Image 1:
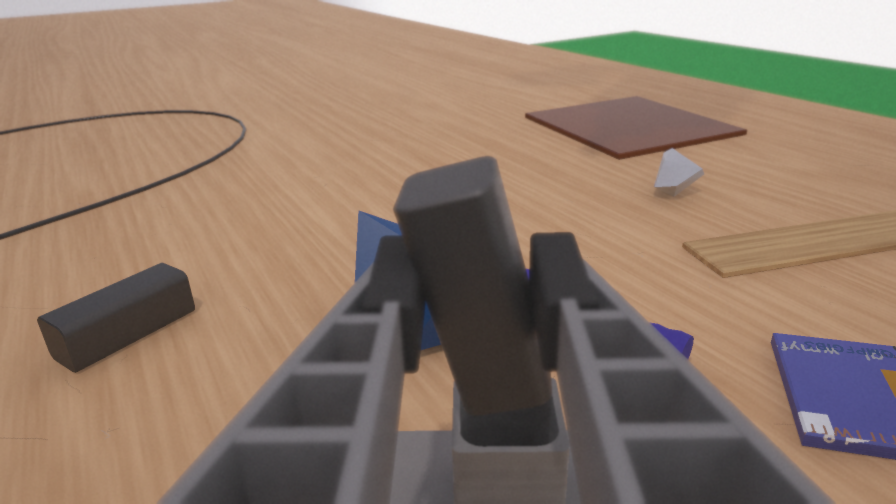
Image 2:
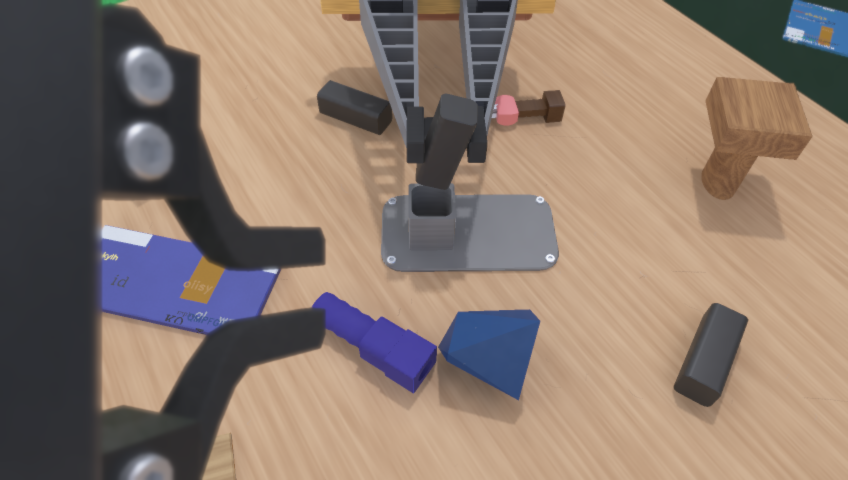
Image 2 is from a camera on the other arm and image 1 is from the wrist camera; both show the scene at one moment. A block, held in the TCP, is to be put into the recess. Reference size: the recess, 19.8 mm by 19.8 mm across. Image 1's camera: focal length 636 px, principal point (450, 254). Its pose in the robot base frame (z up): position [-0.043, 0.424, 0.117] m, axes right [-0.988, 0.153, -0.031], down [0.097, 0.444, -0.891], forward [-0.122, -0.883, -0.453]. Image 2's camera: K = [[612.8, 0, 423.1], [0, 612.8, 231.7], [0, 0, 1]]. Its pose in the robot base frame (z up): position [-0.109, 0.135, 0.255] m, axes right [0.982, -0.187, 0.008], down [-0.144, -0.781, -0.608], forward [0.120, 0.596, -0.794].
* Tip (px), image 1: (508, 382)
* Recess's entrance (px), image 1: (507, 411)
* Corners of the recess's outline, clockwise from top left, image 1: (459, 382), (549, 381), (562, 446), (459, 447)
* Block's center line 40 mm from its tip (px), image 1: (449, 194)
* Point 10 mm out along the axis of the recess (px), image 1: (507, 373)
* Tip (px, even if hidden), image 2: (432, 175)
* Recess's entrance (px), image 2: (431, 200)
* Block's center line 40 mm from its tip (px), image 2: (457, 112)
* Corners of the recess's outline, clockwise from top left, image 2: (411, 185), (451, 185), (453, 216), (411, 216)
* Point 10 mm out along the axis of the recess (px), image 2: (432, 187)
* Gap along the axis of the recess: 12.1 mm
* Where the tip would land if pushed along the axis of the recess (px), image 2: (432, 191)
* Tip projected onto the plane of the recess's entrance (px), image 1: (507, 431)

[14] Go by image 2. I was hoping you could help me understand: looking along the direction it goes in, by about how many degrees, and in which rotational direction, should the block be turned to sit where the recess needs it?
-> 4° counterclockwise

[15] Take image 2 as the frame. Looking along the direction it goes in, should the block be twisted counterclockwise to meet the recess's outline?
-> Yes.

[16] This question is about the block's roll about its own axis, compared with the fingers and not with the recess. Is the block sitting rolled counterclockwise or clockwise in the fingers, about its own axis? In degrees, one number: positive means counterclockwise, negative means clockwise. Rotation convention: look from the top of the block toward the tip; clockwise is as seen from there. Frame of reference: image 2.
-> -4

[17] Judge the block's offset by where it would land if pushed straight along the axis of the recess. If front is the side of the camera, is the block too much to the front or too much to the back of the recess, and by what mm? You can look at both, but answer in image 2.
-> Too much to the back, 5.7 mm.

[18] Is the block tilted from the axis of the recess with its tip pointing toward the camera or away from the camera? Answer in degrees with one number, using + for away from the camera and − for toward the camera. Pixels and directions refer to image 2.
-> -1

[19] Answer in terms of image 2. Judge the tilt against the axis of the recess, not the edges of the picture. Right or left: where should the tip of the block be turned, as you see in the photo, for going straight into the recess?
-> right
